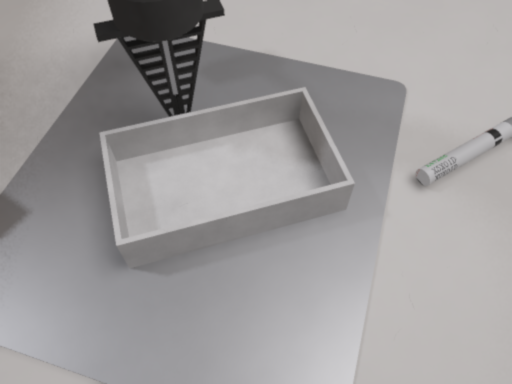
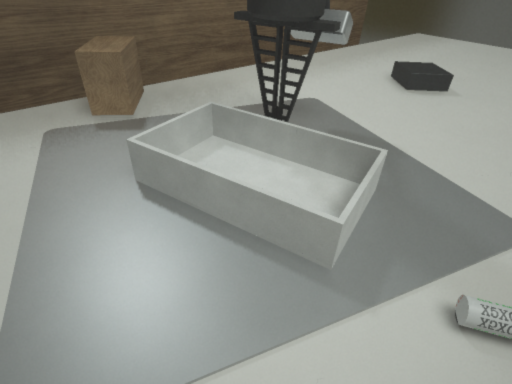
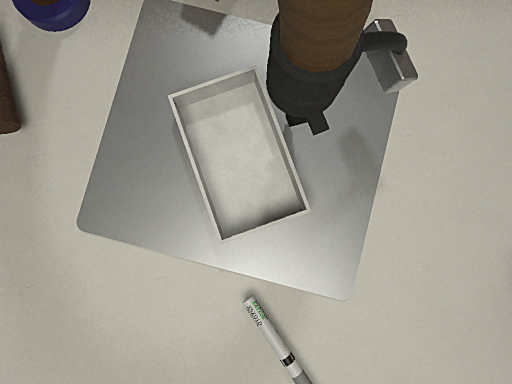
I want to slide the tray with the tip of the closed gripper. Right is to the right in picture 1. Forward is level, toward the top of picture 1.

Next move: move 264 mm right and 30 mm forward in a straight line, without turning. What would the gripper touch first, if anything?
The tray
